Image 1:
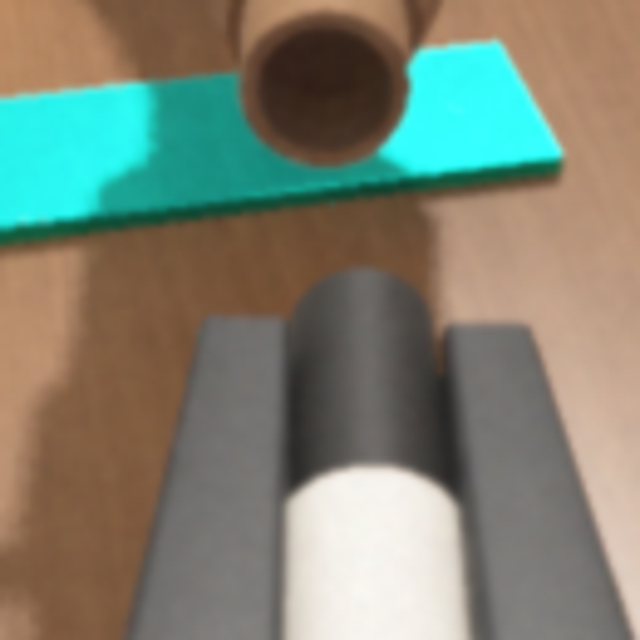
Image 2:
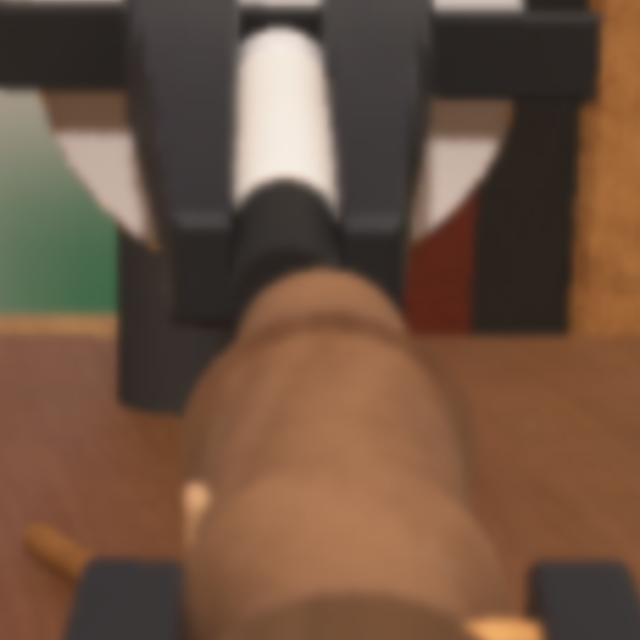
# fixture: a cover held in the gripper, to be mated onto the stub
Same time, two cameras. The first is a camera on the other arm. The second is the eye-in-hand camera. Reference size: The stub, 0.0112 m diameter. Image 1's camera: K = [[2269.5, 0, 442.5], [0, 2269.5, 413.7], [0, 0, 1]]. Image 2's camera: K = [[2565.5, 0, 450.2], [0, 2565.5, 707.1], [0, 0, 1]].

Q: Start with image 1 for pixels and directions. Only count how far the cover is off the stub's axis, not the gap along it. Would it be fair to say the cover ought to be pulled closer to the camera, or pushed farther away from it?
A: pushed
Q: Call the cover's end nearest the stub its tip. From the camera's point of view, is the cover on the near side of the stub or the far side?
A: The near side.
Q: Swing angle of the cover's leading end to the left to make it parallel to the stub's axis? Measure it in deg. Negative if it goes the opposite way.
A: 0.0
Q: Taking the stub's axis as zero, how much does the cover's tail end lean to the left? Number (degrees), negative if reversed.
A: 0.0
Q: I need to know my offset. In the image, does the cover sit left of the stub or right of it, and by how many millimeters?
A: Left of it, 2.4 mm
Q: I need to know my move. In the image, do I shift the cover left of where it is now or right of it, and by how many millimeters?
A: Right of it, 2.4 mm
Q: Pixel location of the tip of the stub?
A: (361, 331)
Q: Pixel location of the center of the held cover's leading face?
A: (325, 90)
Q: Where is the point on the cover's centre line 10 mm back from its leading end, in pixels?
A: (325, 43)
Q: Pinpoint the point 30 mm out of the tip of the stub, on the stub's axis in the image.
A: (355, 154)
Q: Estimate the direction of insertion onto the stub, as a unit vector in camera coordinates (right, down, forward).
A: [0.05, 0.55, -0.83]
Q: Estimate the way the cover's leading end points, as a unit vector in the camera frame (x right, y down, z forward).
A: [0.05, 0.55, -0.83]
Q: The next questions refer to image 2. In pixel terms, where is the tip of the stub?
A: (287, 302)
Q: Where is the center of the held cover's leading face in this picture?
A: (322, 353)
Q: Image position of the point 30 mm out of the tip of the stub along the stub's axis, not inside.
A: (290, 402)
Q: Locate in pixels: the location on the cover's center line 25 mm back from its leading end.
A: (329, 452)
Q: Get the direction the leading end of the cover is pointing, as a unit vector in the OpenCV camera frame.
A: [-0.07, -0.44, 0.90]
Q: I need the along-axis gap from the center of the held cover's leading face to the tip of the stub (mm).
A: 31.9
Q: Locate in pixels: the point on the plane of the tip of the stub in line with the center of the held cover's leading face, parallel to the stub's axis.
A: (315, 253)
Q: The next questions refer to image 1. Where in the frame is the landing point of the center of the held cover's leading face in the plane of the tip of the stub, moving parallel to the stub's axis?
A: (328, 272)
